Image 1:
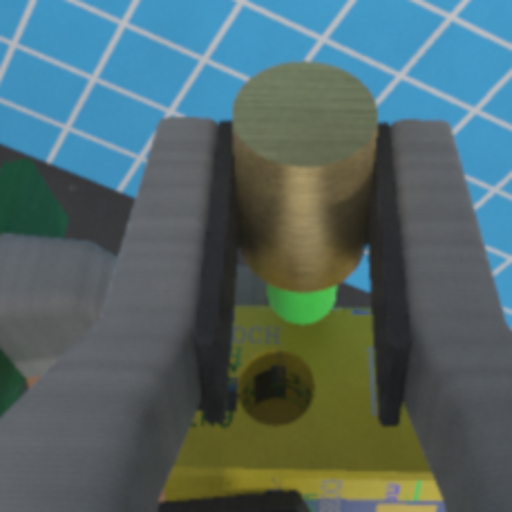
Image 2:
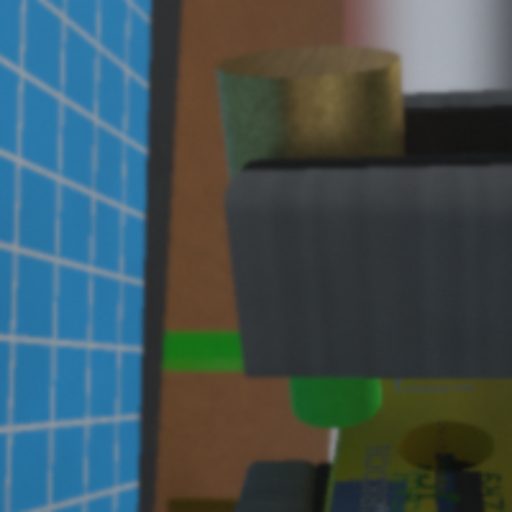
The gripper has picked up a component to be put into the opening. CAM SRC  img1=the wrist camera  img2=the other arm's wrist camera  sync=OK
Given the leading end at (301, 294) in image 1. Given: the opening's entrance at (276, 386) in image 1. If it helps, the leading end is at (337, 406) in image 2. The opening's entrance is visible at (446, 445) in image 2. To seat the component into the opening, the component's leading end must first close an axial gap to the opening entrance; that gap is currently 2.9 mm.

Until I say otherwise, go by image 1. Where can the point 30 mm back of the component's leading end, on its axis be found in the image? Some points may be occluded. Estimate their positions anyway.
(304, 130)
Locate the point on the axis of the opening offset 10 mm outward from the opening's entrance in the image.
(275, 341)
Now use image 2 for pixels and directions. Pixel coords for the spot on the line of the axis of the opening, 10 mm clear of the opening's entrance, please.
(444, 352)
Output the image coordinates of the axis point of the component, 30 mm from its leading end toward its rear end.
(312, 97)
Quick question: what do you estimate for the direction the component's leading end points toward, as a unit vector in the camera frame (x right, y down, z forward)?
[0.03, 0.91, 0.42]
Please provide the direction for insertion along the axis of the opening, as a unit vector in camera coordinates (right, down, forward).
[0.02, 0.91, 0.42]
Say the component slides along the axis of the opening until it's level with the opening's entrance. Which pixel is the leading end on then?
(339, 432)
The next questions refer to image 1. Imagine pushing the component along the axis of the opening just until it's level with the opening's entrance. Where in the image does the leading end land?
(301, 307)
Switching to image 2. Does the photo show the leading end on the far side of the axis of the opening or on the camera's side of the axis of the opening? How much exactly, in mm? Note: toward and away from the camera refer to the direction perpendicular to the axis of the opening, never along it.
Far side, 3.6 mm
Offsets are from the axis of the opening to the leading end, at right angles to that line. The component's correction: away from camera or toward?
Toward the camera.
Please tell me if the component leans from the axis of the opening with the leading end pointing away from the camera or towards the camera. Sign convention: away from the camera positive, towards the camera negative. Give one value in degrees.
0
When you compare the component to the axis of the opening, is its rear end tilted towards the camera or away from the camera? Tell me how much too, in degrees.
0°
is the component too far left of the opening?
yes
